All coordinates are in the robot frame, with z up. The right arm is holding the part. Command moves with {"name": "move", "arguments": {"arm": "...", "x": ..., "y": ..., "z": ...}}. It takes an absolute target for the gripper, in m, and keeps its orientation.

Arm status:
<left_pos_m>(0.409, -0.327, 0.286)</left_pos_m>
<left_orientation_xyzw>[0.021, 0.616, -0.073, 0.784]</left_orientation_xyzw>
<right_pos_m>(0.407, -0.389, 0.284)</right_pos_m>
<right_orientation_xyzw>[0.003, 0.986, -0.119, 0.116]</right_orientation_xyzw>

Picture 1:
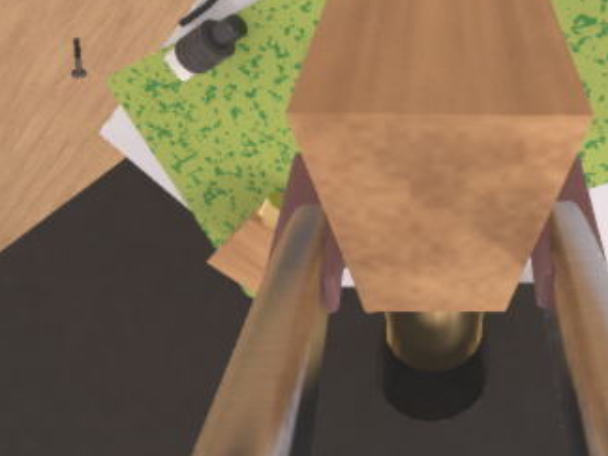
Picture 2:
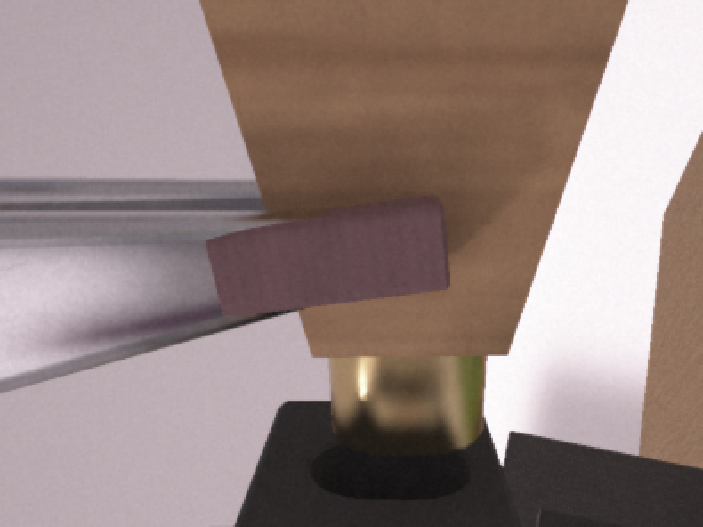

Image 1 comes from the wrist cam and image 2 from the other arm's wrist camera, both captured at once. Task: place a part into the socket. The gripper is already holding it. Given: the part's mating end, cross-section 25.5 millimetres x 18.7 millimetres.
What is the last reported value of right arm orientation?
[0.003, 0.986, -0.119, 0.116]
